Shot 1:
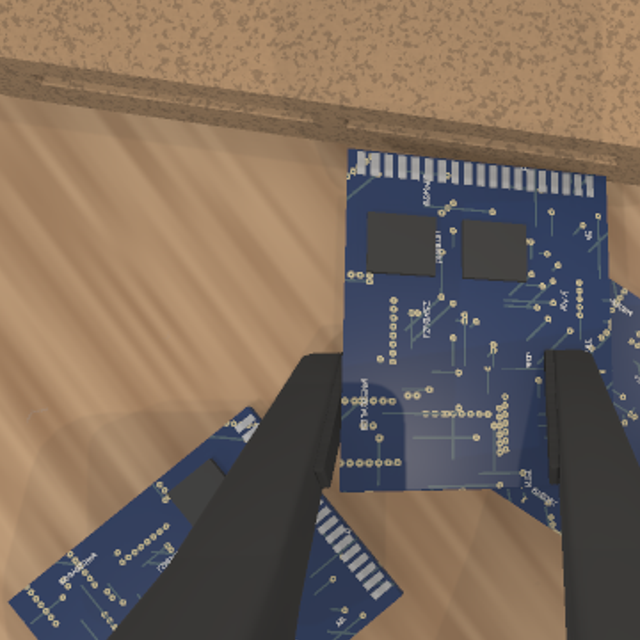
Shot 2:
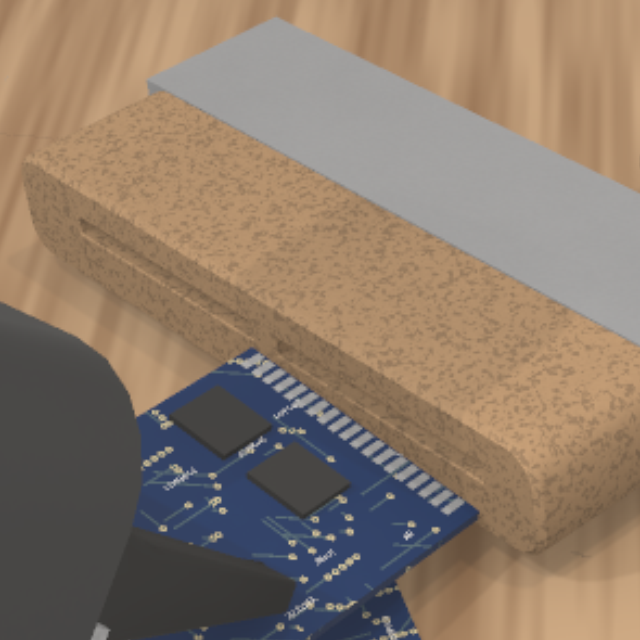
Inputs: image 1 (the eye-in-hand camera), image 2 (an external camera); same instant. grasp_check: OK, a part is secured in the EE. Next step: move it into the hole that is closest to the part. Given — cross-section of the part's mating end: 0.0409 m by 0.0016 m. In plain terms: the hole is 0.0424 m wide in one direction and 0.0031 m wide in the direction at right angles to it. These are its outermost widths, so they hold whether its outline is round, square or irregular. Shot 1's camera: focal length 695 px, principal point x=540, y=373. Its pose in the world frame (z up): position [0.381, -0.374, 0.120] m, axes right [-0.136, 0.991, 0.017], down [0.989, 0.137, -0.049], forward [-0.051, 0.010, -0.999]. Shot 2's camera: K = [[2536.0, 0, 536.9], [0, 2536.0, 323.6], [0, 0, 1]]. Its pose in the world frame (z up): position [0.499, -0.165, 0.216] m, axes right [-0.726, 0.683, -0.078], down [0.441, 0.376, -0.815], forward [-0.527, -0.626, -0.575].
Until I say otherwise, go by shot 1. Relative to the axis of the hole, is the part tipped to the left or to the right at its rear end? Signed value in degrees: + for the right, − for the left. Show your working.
Leading end at x=482, y=164
50 mm back along its center line: x=484, y=486
If it were straight, that would be at x=436, y=481
The difference has a component of 46.1 px to the right
At about 6.67 px/mm, that's 46.1 / 6.67 = 6.9 mm
Its rear end leans asin(6.9 / 50) = 8° that way, so its leading end points to the left
Answer: +8

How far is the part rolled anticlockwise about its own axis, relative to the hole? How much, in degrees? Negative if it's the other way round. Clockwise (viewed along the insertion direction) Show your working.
Across its leading end, its midline runs from x=348, y=150 to x=603, y=177
Matched to the hole, that would run from x=352, y=165 to x=611, y=163
So it's rolled about 15° clockwise
Answer: -15

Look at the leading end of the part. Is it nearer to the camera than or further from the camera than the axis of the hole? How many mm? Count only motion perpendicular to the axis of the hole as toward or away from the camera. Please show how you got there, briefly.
Shot 1: leading end at x=482, y=164, hole at x=481, y=142
Shot 2: leading end at x=363, y=430, hole at x=374, y=407
Let g be the gap along the axis, d the offset away from shot 1's camera, and s the offset to the right in shot 1
s ≈ 0.7 mm
In shot 1 it looks 3.2 mm out along the axis: 0.94 g + 0.35 d = 3.2
In shot 2 it looks 1.9 mm across the axis (down is positive): 0.66 d + 0.75 s = 1.9
Solving: g = 2.6 mm, d = 2.1 mm
Answer: Further, 2.1 mm

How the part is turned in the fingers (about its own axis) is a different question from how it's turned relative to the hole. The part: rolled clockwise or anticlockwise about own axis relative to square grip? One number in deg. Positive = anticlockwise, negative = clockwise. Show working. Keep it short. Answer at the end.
Across its leading end, its midline runs from x=348, y=150 to x=603, y=177
Square in the fingers, that would run from x=352, y=164 to x=611, y=163
So it's rolled about 14° clockwise
Answer: -14

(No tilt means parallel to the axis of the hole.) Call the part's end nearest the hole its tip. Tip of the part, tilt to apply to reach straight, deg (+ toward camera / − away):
6°
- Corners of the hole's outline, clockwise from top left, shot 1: x=342, y=118, x=618, y=157, x=615, y=164, x=347, y=126
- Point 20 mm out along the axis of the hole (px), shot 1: x=462, y=269
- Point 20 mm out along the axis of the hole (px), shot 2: x=256, y=478
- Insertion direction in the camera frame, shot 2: [0.73, -0.44, 0.53]
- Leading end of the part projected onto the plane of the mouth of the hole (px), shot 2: x=378, y=421
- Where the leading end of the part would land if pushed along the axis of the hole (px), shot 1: x=484, y=147

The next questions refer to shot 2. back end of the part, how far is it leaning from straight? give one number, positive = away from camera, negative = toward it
-10°

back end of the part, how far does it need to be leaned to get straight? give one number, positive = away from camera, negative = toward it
+10°

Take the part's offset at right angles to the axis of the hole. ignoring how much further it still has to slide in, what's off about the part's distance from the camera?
it's too far

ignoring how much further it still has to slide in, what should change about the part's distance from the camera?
make it closer
